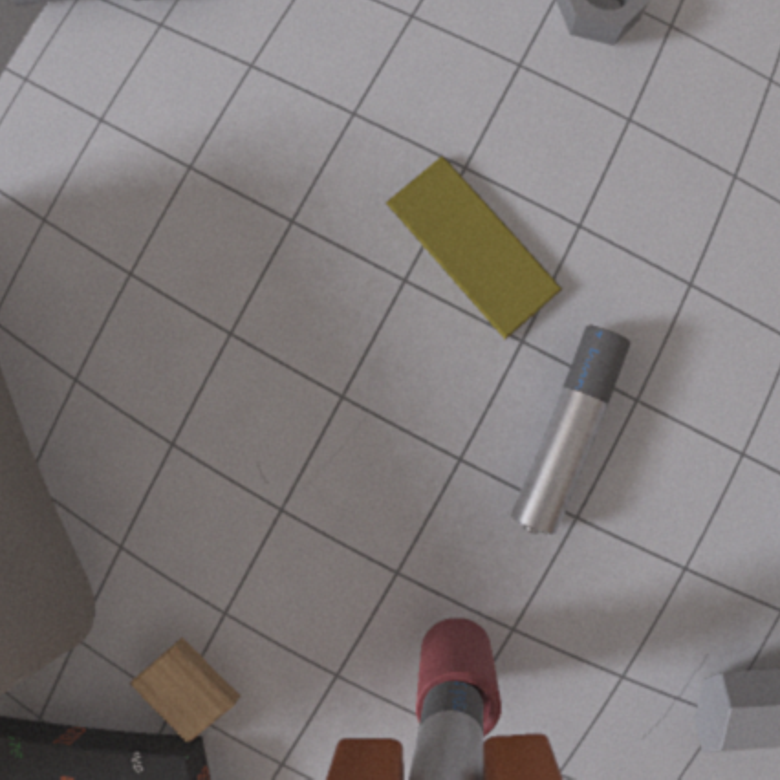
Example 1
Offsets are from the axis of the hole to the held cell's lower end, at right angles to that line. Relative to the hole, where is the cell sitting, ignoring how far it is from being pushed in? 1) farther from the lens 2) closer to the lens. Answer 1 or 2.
2

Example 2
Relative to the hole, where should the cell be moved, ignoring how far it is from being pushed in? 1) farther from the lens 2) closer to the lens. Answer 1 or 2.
1

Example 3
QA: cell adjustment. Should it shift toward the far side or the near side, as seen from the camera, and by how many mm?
Far side, 2.2 mm

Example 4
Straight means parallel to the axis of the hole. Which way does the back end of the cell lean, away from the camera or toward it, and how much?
Toward the camera, 2 degrees.

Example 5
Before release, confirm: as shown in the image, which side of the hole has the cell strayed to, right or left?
Left

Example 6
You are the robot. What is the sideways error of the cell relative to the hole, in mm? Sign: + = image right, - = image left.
-1.0 mm

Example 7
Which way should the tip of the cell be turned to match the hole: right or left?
Left
